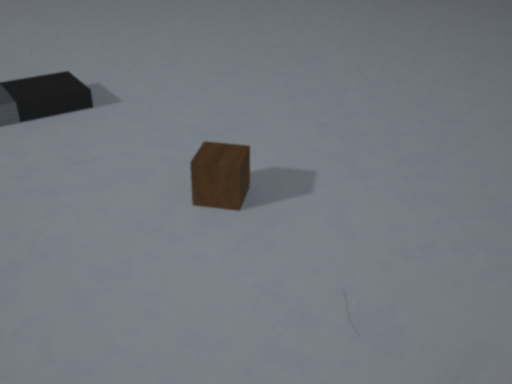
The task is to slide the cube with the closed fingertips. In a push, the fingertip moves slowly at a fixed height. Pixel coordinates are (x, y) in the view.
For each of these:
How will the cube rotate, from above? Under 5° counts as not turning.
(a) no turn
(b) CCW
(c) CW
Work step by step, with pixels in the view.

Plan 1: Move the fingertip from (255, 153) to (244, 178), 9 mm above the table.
Center of mass: (221, 175)
Looking along the push, its line passes 10 mm left of the center of mass.
Pushing on the left turns it clockwise.
Answer: c
